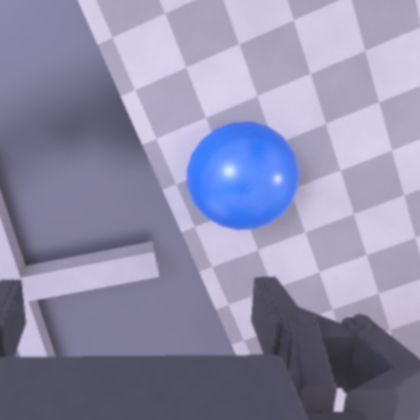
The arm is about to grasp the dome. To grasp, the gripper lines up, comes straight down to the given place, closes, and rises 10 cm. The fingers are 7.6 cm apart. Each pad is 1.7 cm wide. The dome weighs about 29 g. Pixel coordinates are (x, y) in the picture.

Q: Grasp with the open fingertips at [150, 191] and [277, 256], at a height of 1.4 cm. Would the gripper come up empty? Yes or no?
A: Yes
